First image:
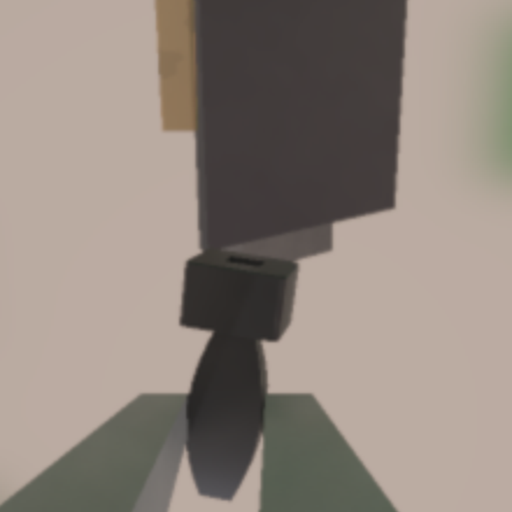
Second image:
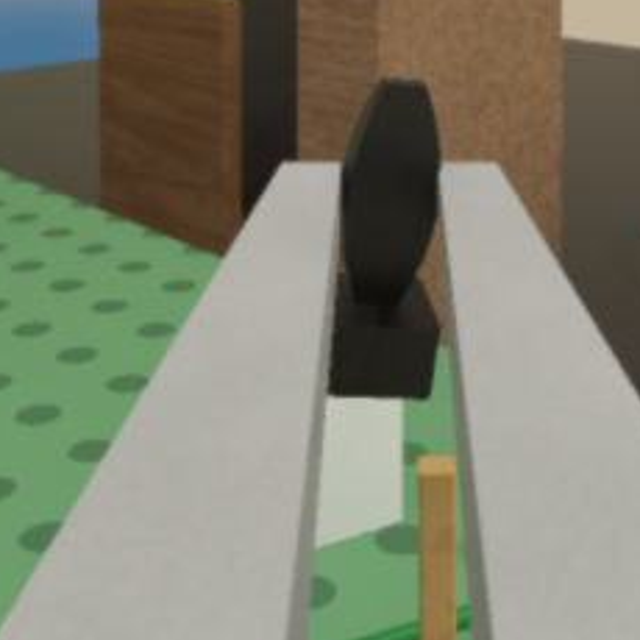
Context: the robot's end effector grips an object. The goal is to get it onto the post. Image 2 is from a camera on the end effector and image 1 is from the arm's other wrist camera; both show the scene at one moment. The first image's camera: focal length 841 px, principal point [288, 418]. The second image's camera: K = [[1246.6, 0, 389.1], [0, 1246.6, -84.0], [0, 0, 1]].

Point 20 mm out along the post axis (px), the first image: [186, 260]
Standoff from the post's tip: 17.7 mm
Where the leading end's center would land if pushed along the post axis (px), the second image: [365, 500]
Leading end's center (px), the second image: [365, 368]
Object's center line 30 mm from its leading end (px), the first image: [222, 445]
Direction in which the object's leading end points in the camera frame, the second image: [-0.13, 0.98, 0.14]
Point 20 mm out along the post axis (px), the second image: [437, 324]
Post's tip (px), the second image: [437, 465]
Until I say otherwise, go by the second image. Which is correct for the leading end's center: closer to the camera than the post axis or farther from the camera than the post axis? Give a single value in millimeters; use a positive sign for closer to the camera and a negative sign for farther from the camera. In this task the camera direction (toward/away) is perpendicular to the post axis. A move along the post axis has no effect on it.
9.5
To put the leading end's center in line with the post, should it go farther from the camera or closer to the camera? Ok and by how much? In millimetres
Farther, 9.5 mm
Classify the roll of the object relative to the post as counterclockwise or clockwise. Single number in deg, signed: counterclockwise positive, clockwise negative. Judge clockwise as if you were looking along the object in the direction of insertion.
10
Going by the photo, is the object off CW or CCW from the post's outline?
It's off 10° CCW.
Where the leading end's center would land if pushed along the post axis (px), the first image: [243, 137]
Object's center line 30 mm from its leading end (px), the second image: [395, 149]
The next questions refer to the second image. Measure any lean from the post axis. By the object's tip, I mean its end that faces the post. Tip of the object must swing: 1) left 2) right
2
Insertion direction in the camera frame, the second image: [0.00, 1.00, 0.06]
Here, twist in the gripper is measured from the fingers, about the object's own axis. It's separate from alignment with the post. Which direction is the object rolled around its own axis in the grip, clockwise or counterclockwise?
Counterclockwise
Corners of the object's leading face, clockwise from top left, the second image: [302, 338], [410, 342], [432, 401], [314, 397]
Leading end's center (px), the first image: [245, 261]
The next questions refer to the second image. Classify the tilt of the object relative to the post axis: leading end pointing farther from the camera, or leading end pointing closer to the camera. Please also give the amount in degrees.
Farther, 5°
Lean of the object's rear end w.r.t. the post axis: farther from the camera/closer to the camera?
Closer
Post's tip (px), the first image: [180, 129]
